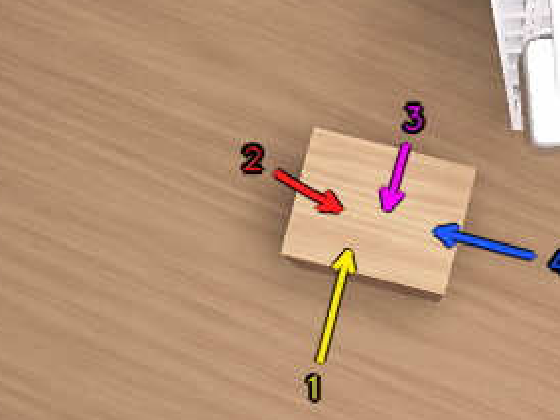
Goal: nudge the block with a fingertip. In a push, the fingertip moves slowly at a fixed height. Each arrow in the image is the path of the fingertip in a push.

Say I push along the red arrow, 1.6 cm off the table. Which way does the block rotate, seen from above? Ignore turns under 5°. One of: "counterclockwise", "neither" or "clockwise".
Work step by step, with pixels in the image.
The push goes from [277, 173] to [338, 208].
In the image, it goes mostly right.
The center of mass is at [380, 221]. Projected to the push's height, it's at [381, 227].
The push's line passes through the center of mass.
Pushing right, through the center of mass, slides it with almost no turn.
Answer: neither
